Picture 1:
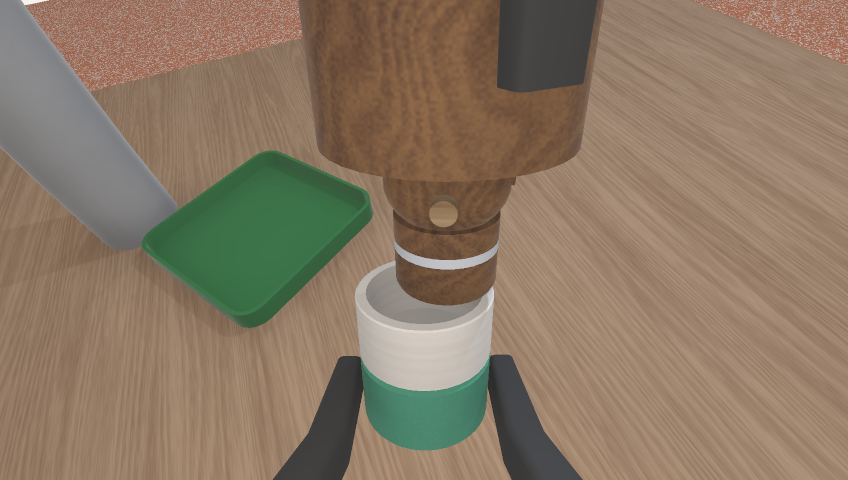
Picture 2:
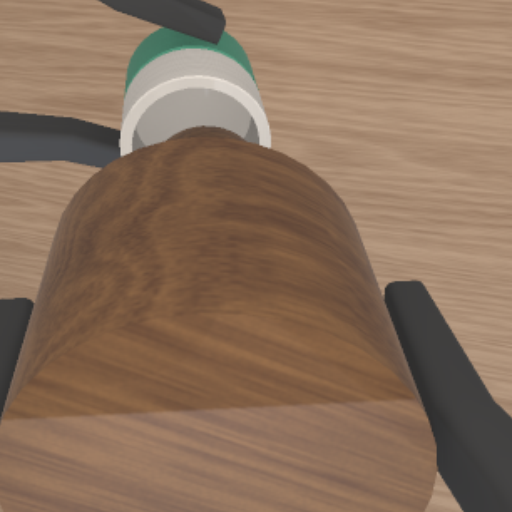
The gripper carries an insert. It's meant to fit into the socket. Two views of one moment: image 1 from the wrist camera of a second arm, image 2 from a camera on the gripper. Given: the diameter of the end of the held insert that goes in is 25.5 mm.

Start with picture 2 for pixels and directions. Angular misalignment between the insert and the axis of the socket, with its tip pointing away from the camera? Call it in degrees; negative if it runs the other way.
1

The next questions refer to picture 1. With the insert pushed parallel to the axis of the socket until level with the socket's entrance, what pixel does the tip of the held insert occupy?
(445, 279)

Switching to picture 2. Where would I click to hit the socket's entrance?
(196, 146)

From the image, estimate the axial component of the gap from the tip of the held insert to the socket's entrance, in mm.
0.6 mm

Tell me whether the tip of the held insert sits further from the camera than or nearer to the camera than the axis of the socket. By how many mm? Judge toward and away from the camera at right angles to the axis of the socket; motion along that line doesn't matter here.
further, 6.9 mm

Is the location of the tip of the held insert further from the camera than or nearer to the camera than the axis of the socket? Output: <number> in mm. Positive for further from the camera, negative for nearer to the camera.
6.9

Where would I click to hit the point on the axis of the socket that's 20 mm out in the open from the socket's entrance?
(200, 193)

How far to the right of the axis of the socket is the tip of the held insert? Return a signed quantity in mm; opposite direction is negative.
1.5

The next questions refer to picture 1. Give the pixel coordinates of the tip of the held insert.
(445, 277)

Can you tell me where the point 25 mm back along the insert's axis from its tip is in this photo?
(446, 185)

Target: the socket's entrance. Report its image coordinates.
(424, 288)

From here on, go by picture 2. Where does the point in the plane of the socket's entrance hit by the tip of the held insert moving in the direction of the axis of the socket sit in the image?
(205, 171)

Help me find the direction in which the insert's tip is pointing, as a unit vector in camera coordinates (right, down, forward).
[-0.04, -0.43, 0.90]

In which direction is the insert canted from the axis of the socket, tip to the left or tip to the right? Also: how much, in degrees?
right, 2°

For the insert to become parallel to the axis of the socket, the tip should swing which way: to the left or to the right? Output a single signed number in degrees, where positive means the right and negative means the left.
-2

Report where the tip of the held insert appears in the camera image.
(205, 172)

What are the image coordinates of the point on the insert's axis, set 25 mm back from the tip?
(207, 234)

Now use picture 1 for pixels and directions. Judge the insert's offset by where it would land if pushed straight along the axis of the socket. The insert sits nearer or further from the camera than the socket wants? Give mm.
Further, 4.6 mm.

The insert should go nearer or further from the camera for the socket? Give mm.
Nearer, 4.6 mm.
